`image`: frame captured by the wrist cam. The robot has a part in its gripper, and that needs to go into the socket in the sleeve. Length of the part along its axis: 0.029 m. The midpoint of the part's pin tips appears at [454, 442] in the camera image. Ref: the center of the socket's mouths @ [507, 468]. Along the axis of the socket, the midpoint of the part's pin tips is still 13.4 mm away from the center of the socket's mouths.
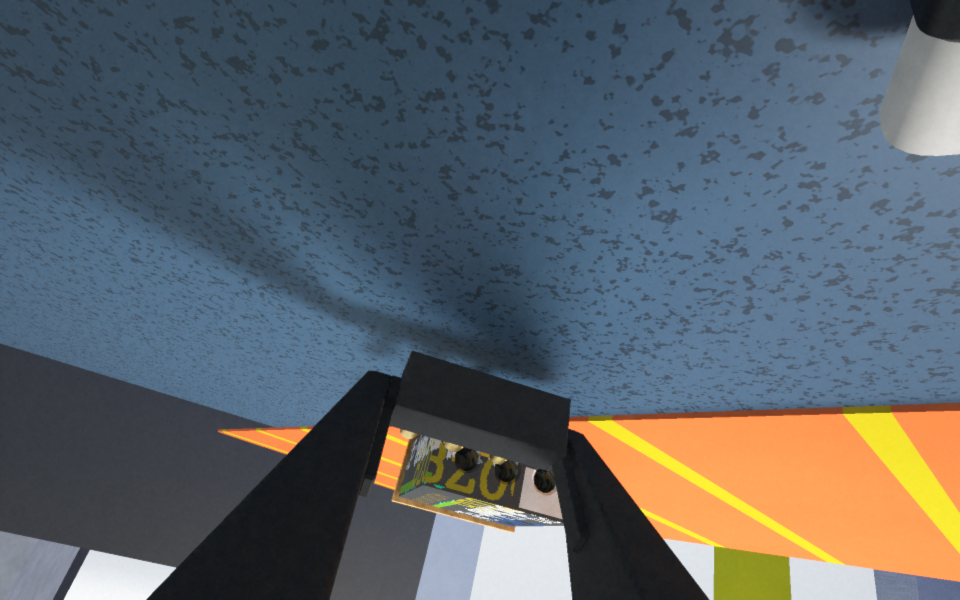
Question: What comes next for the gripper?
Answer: Swing the part's back end 6 degrees down in the image and 5 degrees towards the camera, pivoting on its leading end. Shift the part 12.1 mm down in the image and 14.8 mm away from the camera. Then slide it straight in.
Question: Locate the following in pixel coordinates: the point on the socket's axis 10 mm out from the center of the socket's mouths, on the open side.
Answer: [518, 464]
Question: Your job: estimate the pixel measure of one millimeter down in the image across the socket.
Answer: 3.7
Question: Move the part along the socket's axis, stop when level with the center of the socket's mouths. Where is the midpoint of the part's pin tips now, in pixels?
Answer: [443, 449]
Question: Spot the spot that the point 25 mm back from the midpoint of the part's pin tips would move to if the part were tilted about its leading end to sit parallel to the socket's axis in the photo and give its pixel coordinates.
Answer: [479, 425]
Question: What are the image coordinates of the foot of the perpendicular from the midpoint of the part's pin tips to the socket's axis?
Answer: [522, 463]
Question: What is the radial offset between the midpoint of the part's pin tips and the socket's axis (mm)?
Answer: 19.1 mm
